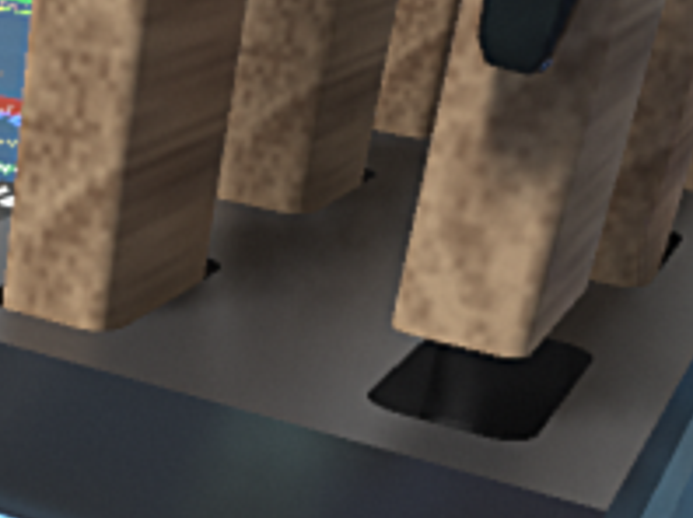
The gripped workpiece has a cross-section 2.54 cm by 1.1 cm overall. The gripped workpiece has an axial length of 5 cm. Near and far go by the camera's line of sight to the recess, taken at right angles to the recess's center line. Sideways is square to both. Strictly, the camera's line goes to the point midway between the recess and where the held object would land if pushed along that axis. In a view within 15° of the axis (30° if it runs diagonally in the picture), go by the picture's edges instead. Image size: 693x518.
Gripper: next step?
It's lined up and straight, so guide it straight in.
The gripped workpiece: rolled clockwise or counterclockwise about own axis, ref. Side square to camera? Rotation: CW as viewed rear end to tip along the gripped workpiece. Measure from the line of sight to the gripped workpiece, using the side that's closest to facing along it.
clockwise
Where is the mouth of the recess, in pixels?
(485, 375)
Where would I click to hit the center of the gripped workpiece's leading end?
(493, 304)
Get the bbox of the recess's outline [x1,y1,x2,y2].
[356, 315, 600, 448]
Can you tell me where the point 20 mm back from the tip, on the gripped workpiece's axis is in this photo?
(553, 64)
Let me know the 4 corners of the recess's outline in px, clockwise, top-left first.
(356, 402), (449, 315), (600, 350), (528, 448)
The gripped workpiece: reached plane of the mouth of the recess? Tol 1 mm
no
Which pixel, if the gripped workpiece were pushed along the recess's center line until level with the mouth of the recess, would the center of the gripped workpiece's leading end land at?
(475, 377)
